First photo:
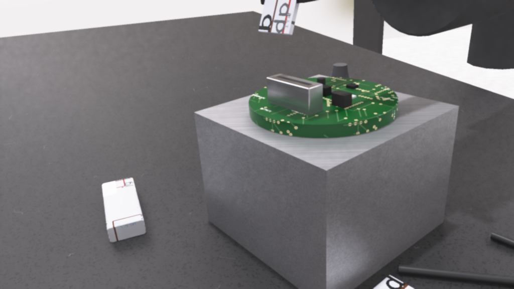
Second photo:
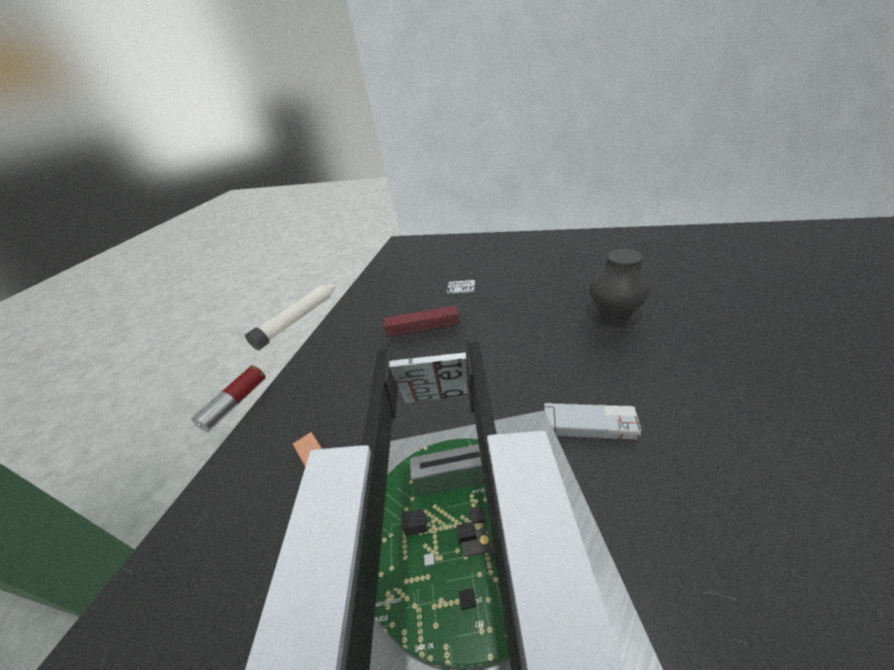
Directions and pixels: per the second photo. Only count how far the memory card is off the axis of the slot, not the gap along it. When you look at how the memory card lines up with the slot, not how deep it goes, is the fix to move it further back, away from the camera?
No
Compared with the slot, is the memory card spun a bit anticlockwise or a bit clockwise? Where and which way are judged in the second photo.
clockwise
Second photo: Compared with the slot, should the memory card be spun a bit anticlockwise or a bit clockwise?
anticlockwise
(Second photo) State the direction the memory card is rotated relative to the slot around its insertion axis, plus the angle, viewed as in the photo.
clockwise, 5°
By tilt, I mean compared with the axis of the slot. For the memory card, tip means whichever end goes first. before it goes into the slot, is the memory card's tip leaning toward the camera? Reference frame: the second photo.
no
